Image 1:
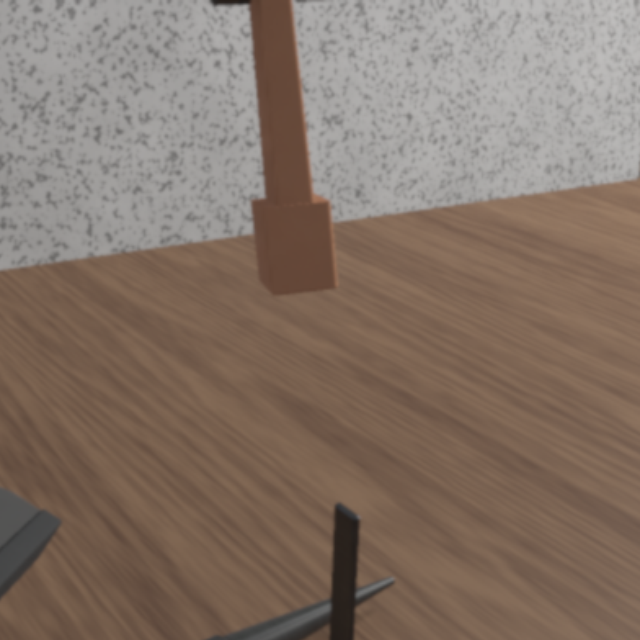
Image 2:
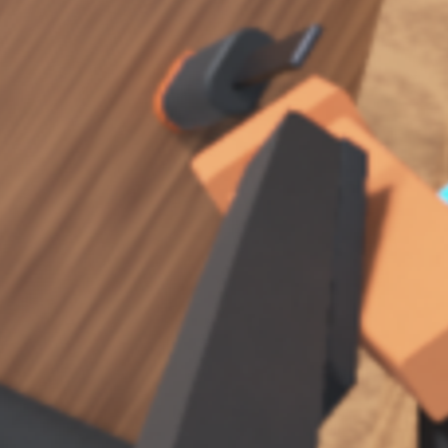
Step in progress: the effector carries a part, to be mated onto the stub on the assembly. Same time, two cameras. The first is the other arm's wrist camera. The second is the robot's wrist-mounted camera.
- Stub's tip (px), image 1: (347,509)
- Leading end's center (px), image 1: (297,284)
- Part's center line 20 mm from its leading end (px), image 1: (283,144)
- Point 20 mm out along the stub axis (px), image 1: (352,386)
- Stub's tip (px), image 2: (308,45)
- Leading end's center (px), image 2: (282,162)
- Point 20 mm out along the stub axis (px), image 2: (358,26)
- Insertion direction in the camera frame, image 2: [-0.28, 0.22, 0.93]
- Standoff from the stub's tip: 29.8 mm
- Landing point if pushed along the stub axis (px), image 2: (218,171)
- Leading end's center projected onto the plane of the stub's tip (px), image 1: (294,463)

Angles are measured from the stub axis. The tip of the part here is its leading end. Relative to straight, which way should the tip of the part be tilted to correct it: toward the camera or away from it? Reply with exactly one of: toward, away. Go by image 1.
away

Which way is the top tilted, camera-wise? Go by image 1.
Away from the camera.

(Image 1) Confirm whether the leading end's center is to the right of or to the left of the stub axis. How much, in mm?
Left, 8.5 mm

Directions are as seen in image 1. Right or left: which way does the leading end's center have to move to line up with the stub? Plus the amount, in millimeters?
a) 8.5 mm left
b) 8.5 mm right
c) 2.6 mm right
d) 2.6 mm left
b

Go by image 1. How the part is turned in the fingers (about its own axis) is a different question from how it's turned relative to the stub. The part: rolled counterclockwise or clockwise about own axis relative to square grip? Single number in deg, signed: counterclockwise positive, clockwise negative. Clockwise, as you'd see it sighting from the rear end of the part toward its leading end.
-23

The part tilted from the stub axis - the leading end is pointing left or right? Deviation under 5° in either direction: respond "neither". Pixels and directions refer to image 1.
Right

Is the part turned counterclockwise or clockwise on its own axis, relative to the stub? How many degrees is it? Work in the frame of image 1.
Clockwise, 23°

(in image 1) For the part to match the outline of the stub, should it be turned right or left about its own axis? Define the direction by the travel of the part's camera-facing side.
Right

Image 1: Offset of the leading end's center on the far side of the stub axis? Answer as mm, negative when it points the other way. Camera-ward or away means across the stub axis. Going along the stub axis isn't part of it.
14.4

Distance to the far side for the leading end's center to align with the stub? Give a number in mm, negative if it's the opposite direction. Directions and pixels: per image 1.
-14.4

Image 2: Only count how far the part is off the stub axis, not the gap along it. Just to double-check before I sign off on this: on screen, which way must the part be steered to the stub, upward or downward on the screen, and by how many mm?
Upward, 13.6 mm

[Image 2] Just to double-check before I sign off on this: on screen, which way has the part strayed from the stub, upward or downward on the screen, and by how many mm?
Downward, 13.6 mm

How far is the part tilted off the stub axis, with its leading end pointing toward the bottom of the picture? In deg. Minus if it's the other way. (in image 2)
-9

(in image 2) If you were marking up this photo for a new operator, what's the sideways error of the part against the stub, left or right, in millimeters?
Left, 9.8 mm

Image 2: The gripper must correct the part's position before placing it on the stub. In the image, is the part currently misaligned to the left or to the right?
To the left
